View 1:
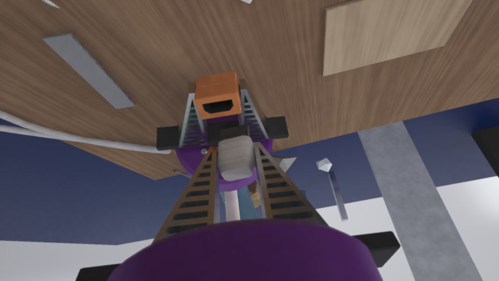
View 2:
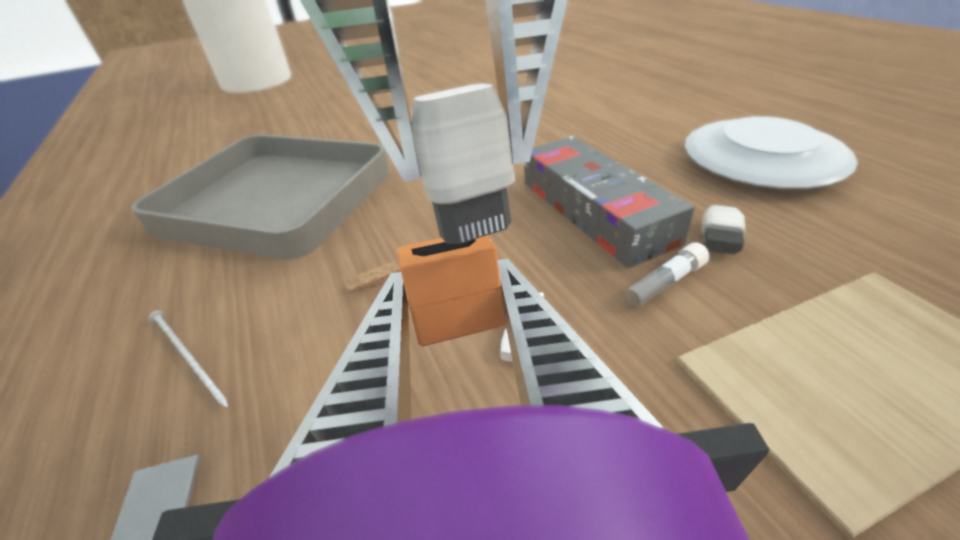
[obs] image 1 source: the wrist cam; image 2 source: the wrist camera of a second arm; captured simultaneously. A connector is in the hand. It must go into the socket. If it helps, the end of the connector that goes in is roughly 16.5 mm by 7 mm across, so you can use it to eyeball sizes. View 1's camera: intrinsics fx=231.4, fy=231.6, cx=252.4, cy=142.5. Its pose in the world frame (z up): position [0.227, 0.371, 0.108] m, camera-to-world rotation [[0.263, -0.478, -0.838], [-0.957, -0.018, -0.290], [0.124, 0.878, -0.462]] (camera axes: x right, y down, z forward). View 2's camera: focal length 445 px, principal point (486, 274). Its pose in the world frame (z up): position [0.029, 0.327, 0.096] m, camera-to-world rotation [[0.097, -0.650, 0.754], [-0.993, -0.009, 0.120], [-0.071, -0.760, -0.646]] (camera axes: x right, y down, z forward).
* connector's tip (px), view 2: (478, 232)

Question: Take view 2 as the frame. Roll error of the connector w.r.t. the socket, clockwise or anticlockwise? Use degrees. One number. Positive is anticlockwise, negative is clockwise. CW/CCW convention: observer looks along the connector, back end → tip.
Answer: +8.2

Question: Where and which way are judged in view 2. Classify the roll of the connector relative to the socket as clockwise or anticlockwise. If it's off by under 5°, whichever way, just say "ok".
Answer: anticlockwise
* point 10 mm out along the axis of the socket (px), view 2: (437, 210)
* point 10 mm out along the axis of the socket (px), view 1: (218, 118)
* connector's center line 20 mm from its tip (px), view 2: (462, 144)
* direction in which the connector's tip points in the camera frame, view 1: [-0.07, -0.77, 0.64]
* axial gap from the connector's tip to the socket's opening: 7 mm

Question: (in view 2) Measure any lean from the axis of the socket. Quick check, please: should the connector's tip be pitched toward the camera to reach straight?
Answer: Yes

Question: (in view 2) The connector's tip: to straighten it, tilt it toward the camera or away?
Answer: Toward, by 3.6°.
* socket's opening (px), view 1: (218, 107)
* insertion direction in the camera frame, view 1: [-0.10, -0.72, 0.68]
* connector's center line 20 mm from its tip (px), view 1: (236, 157)
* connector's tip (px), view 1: (235, 130)
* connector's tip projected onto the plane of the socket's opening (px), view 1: (235, 122)
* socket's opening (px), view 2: (444, 246)

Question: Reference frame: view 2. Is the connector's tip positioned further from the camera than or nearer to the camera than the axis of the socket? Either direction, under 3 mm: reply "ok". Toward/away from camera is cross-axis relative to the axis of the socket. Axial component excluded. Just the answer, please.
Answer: nearer

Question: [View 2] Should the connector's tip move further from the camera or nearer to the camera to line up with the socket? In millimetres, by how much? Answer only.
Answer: 13 mm further
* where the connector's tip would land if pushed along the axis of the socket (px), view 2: (482, 259)

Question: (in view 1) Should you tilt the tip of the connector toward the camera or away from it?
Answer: away

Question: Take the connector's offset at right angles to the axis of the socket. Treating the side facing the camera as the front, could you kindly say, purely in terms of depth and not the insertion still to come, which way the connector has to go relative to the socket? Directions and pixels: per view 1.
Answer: Toward the front

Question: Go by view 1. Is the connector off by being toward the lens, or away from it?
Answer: Away from the lens, 12 mm.

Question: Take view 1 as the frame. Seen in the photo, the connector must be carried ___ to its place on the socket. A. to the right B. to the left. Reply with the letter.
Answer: B

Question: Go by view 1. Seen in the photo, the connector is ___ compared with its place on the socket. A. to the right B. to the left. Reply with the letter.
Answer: A
